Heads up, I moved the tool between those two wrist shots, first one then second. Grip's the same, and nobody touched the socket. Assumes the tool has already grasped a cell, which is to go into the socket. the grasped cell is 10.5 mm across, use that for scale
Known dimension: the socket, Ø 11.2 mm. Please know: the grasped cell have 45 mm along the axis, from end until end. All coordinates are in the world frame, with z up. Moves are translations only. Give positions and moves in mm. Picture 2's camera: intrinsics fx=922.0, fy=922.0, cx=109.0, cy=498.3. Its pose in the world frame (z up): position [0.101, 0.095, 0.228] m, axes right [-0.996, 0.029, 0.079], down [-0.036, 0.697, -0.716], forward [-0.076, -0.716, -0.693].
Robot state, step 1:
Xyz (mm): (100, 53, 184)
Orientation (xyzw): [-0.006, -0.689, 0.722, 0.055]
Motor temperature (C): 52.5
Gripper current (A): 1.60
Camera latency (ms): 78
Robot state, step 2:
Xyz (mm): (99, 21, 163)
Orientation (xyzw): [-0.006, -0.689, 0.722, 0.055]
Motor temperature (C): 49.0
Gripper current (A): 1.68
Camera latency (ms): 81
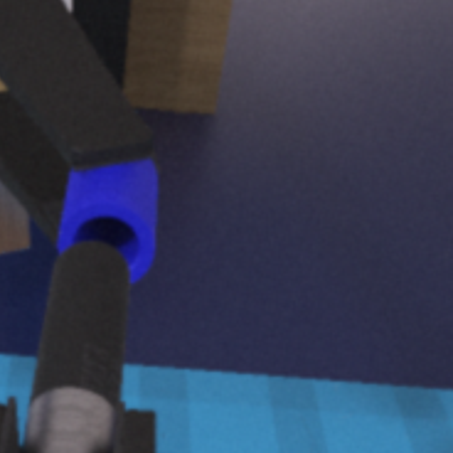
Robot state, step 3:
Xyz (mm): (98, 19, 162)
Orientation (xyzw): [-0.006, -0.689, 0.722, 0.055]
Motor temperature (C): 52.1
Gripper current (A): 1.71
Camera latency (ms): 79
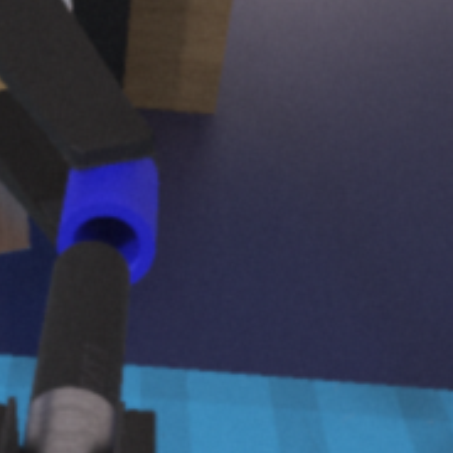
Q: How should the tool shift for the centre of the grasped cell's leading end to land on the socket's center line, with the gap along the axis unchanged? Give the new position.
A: (97, 18, 149)
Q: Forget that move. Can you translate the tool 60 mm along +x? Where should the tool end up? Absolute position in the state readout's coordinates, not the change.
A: (158, 19, 162)
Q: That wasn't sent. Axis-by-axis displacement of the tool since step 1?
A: (-2, -34, -22)
